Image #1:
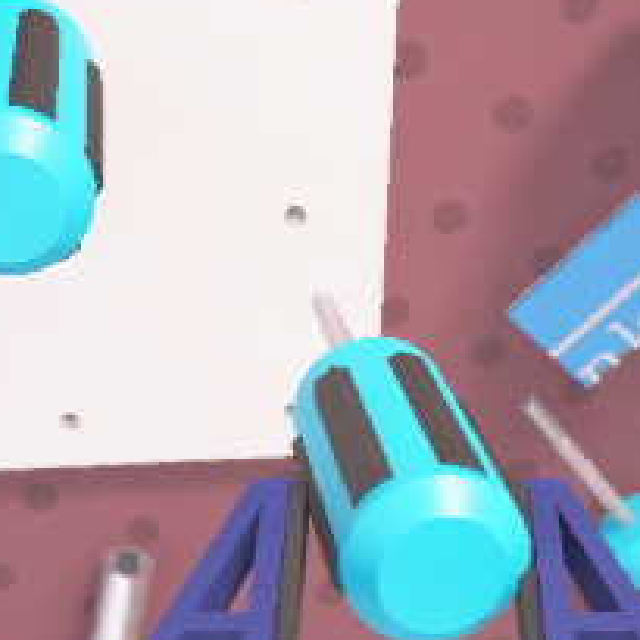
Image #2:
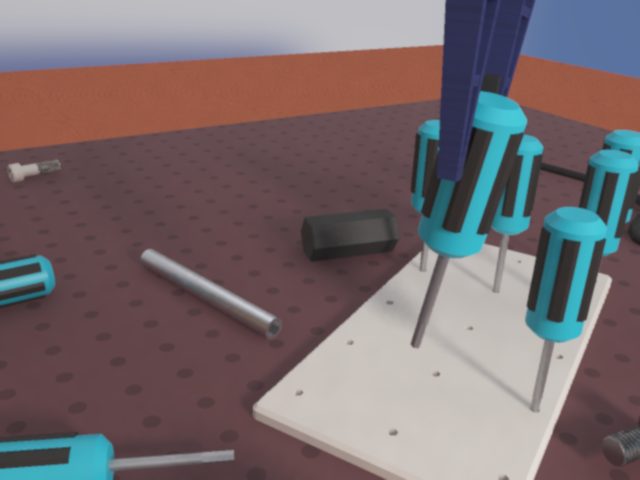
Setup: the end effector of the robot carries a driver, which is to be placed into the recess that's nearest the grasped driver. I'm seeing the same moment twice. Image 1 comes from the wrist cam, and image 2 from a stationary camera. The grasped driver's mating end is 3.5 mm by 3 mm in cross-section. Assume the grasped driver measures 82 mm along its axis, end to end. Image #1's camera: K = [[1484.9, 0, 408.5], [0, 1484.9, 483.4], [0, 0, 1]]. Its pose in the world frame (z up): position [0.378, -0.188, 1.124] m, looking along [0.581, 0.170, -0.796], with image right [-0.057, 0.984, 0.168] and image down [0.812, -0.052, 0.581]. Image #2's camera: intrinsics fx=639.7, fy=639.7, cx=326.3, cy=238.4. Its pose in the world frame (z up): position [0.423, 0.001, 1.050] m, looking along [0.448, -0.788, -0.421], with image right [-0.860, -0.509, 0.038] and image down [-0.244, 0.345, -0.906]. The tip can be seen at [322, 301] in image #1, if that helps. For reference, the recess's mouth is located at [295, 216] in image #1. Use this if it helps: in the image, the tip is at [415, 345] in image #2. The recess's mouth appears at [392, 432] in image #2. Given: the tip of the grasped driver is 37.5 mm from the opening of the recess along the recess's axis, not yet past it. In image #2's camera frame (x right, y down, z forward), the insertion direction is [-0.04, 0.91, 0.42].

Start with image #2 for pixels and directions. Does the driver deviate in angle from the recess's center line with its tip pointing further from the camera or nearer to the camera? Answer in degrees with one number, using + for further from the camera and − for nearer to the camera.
4

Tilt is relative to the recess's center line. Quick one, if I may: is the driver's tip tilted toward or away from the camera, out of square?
Away

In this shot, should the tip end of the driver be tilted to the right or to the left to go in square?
It should be tilted to the right.

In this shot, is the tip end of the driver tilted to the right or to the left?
It's tilted to the left.

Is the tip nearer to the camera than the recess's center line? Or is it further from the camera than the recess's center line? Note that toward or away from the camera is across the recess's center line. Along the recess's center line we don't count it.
Nearer

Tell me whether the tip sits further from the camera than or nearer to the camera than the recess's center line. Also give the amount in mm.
1.5 mm nearer

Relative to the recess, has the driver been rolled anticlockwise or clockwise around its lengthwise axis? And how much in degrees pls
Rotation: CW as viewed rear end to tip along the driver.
Unclear from this view: probably between 7° clockwise and 28° anticlockwise. I'd look again from closer, or from another side.

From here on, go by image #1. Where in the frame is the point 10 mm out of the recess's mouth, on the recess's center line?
[301, 243]

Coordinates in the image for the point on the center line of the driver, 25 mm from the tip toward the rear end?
[349, 363]

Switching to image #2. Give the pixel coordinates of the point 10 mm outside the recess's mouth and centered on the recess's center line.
[395, 409]

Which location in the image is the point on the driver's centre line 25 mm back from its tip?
[435, 282]

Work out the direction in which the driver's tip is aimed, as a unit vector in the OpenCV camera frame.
[-0.18, 0.84, 0.51]

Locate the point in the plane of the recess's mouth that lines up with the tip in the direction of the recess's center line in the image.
[404, 436]

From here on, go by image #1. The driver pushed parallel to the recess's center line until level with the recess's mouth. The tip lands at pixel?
[294, 191]

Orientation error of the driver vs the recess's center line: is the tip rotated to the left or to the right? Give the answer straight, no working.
Left

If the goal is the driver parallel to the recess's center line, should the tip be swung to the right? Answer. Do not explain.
Yes
